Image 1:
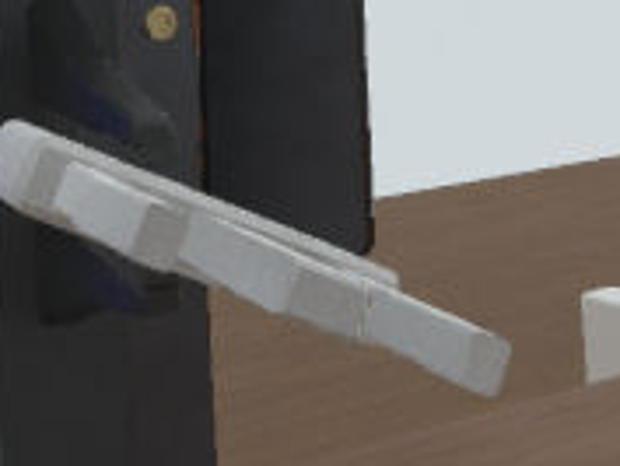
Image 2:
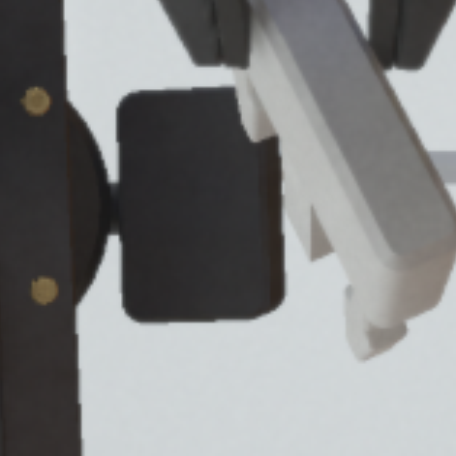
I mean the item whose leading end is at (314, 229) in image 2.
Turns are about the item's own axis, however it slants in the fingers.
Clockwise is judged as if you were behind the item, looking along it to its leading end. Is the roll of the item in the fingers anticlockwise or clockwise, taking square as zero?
anticlockwise
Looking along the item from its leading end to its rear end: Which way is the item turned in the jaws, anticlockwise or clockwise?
clockwise
